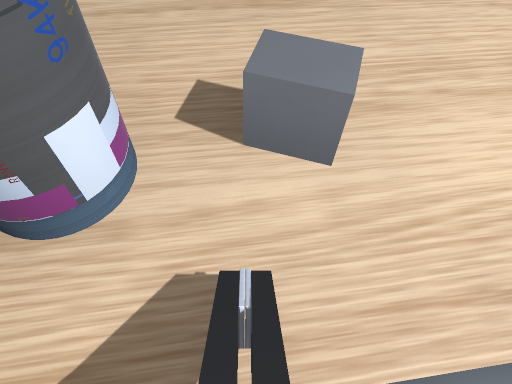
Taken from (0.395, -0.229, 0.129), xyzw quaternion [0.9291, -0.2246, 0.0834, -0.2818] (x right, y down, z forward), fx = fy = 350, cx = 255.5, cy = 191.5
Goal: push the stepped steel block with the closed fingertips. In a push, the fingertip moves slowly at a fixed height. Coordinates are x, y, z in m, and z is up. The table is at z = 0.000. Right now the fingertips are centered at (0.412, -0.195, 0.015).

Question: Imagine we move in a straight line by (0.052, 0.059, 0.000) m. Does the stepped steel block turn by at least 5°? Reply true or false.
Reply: false

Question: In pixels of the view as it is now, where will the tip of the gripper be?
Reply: (289, 122)
